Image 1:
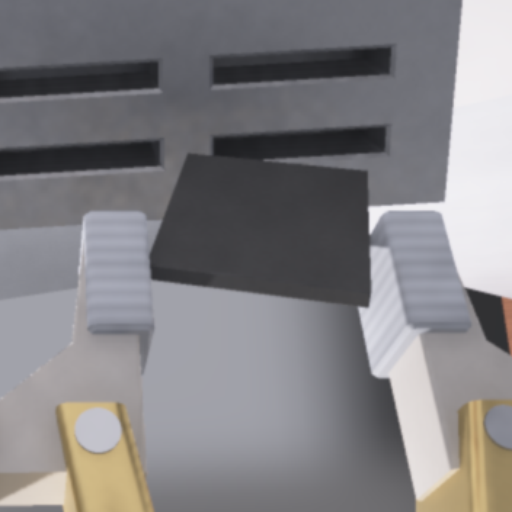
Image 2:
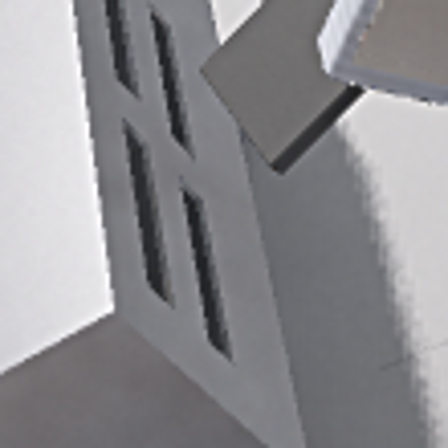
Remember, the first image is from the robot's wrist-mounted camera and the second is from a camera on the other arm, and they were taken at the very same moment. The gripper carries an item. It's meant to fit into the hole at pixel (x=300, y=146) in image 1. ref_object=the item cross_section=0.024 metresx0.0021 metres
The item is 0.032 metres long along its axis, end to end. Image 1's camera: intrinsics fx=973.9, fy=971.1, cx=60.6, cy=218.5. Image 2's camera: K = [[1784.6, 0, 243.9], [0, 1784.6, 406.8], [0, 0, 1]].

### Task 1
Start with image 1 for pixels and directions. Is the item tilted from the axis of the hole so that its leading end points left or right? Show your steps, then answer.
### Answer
Leading end at [275, 168]
30 mm back along its center line: [256, 277]
If it were straight, that would be at [340, 251]
The difference has a component of 78.2 px left
At about 9.13 px/mm, that's 78.2 / 9.13 = 8.6 mm
Its tail end leans asin(8.6 / 30) = 17° that way, so its leading end points right
Final answer: right
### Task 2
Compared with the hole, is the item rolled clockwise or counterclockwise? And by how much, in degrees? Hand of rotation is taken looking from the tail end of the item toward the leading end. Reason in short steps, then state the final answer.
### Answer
Across its leading end, its midline runs from [187, 159] to [366, 177]
Matched to the hole, that would run from [187, 164] to [367, 172]
So it's rolled about 4° clockwise
Final answer: clockwise, 4°
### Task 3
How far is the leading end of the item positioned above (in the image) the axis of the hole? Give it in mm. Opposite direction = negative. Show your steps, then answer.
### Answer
Leading end at [275, 168], hole at [300, 146]
Gap along the axis ≈ 12.6 mm
Pushed straight in, it lands at [255, 142]
Its miss has a component of 3.5 px toward the top of the picture
Scale that way ≈ 6.49 px/mm
Offset = 3.5 / 6.49 = 0.5 mm
Final answer: 0.5
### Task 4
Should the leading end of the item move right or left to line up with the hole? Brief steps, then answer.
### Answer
Leading end at [275, 168], hole at [300, 146]
Gap along the axis ≈ 12.6 mm
Pushed straight in, it lands at [255, 142]
Its miss has a component of 45.3 px left
Scale that way ≈ 6.68 px/mm
Offset = 45.3 / 6.68 = 6.8 mm
Final answer: right
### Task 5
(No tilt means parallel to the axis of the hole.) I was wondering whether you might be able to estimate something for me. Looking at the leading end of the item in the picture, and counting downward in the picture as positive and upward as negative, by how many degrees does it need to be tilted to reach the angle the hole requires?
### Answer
+7°
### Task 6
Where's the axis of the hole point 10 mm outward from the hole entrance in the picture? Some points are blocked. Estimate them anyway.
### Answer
[319, 165]
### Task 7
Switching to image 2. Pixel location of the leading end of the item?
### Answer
[237, 120]
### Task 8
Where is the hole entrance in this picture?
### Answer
[147, 210]
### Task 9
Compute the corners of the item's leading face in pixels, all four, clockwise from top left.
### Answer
[197, 69], [209, 79], [280, 176], [268, 165]
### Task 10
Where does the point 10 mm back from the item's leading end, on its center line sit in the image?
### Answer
[300, 56]
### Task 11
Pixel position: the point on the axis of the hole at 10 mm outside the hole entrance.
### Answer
[222, 167]
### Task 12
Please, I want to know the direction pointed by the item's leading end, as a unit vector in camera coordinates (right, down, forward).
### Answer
[-0.70, 0.68, 0.21]
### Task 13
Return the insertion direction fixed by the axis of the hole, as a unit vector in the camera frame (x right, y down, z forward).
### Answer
[-0.84, 0.43, 0.34]
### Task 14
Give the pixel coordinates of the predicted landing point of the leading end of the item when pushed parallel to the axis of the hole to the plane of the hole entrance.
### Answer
[145, 173]
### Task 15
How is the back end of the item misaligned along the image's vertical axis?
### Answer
Tilted up
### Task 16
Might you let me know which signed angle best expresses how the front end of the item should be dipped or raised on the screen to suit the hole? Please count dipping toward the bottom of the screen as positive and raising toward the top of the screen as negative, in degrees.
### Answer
-15°
